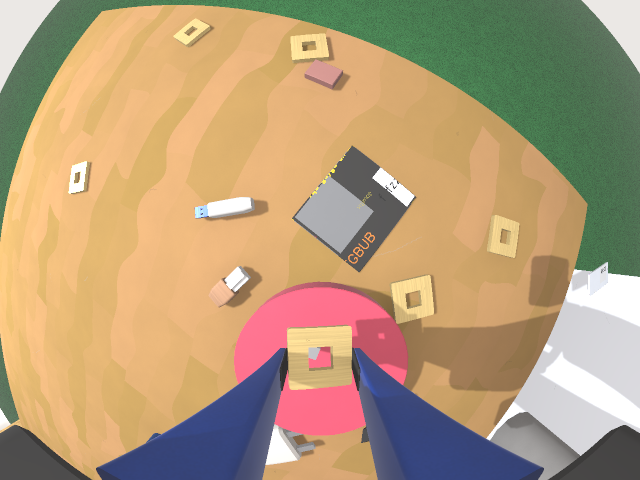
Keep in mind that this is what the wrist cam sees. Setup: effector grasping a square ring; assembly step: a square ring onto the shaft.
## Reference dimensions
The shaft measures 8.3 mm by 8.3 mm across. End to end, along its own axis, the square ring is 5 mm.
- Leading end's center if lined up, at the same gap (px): [310, 371]
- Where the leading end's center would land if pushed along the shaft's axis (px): [319, 339]
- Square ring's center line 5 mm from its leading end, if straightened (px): [318, 360]
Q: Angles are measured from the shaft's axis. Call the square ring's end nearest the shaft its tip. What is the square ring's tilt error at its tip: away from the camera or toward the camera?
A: The tip is off by 11.7° away from the camera.
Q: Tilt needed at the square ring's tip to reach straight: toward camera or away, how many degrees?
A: Toward, 11.7°
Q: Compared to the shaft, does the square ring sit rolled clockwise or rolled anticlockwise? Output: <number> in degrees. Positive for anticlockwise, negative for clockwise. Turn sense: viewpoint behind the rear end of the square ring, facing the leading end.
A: 20.5
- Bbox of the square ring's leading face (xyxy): [286, 324, 349, 386]
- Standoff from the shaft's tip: 23.3 mm
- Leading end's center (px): [318, 356]
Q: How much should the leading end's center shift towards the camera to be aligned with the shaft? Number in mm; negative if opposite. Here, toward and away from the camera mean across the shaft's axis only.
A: -9.1
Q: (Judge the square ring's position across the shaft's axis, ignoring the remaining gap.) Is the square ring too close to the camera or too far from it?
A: Too close
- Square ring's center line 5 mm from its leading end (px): [320, 358]
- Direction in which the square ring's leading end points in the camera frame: [-0.20, 0.19, 0.96]
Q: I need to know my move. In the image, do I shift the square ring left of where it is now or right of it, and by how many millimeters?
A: Left of it, 4.1 mm
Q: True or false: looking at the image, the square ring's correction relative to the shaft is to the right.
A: False
